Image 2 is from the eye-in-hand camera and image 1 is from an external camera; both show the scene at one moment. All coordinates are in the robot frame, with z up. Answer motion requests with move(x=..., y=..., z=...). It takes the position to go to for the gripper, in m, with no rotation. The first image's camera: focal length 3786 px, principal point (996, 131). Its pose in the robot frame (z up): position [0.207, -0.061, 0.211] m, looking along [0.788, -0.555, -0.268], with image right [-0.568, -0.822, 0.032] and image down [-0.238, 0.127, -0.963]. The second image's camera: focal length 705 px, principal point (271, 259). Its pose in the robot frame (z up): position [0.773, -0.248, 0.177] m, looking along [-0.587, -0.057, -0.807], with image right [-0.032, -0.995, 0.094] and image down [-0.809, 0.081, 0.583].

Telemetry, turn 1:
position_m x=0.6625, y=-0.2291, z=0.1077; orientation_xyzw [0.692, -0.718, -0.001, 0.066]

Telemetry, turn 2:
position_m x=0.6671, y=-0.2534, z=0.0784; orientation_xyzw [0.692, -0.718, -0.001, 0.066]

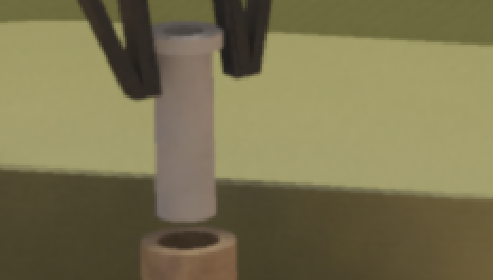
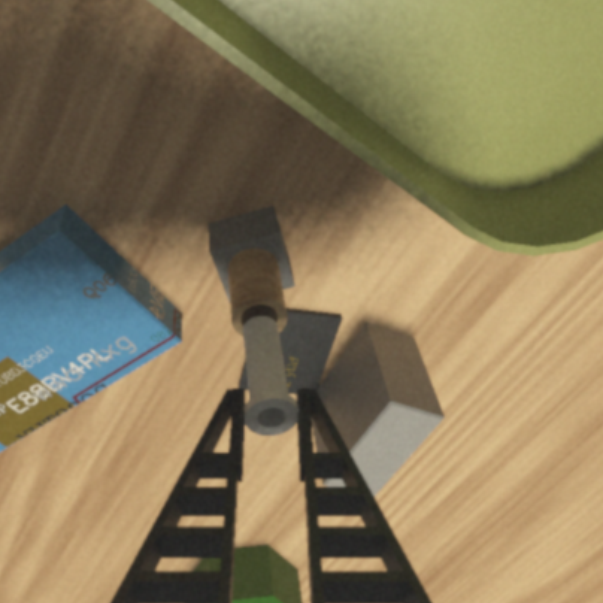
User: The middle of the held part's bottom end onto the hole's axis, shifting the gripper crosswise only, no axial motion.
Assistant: move(x=0.6669, y=-0.2535, z=0.0784)
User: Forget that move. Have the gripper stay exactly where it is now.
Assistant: move(x=0.6671, y=-0.2534, z=0.0784)
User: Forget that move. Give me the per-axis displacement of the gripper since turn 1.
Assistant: x=0.0046, y=-0.0243, z=-0.0293
